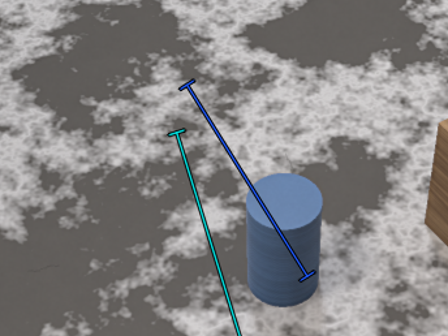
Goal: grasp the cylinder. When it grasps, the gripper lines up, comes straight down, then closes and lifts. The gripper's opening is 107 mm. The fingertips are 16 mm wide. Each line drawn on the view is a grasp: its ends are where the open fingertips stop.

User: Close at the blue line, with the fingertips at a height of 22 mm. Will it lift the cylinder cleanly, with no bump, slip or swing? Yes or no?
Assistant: Yes
